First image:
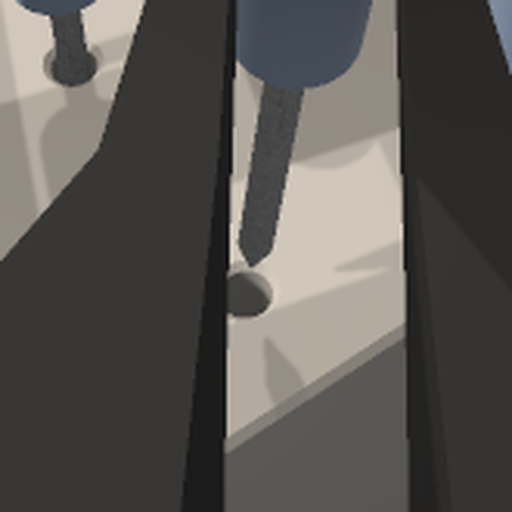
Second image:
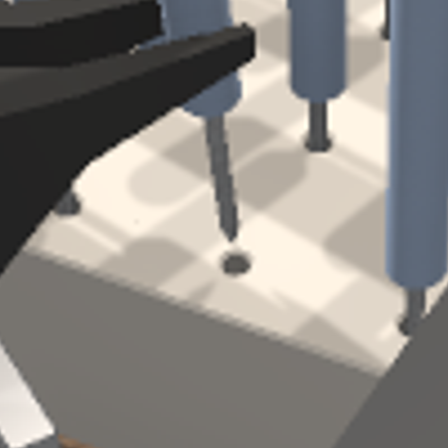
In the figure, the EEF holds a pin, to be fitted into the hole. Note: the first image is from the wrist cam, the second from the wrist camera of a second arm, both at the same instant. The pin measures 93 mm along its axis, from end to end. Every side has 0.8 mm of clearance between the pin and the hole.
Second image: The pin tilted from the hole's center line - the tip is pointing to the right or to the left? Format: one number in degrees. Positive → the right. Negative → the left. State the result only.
4

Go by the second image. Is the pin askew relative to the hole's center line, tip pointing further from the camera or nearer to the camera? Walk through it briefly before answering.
If it were straight, the pin would be seen about 44° from end-on
It's seen about 35° from end-on
Its tail end leans 44 - 35 = 9° nearer to the camera, so its tip points further from the camera
So: Further

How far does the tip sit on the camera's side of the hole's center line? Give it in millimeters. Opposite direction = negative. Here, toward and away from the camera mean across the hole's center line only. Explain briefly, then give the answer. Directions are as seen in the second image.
The second image: tip at (232, 244), hole at (236, 262)
The first image: tip at (251, 265), hole at (246, 290)
Let g be the gap along the axis, d the offset away from the second image's camera, and s the offset to the right in the second image
s ≈ -0.4 mm
In the second image it looks 2.8 mm out along the axis: 0.68 g + 0.73 d = 2.8
In the first image it looks 0.5 mm across the axis (right is positive): -0.86 d + 0.51 s = 0.5
Solving: g = 5.0 mm, d = -0.8 mm
So: 0.8

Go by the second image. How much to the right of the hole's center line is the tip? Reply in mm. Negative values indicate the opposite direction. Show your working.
Tip at (232, 244), hole at (236, 262)
Gap along the axis ≈ 5.0 mm
Pushed straight in, it lands at (233, 267)
Its miss has a component of 2.5 px to the left
Scale that way ≈ 6.75 px/mm
Offset = 2.5 / 6.75 = 0.4 mm
So: -0.4
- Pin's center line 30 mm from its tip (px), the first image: (286, 74)
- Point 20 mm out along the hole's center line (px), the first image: (238, 148)
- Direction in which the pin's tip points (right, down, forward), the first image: [-0.11, 0.61, 0.78]
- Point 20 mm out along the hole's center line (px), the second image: (231, 166)
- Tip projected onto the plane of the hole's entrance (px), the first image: (253, 298)
